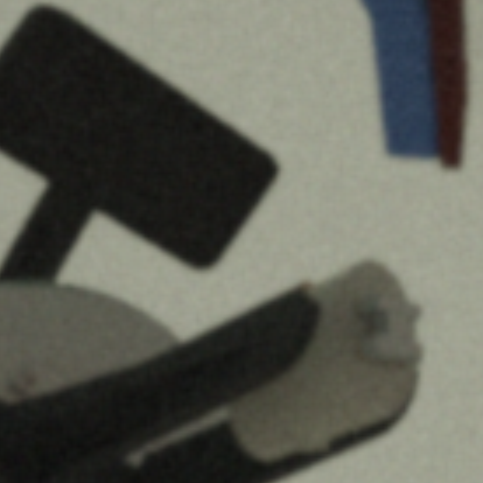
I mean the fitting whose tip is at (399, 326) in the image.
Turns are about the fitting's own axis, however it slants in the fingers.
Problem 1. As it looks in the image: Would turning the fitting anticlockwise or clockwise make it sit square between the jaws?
Clockwise
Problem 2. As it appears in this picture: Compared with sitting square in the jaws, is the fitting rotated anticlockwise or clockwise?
Anticlockwise
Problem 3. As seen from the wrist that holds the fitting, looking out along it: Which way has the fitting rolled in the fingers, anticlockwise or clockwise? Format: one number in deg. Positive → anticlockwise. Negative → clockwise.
-19
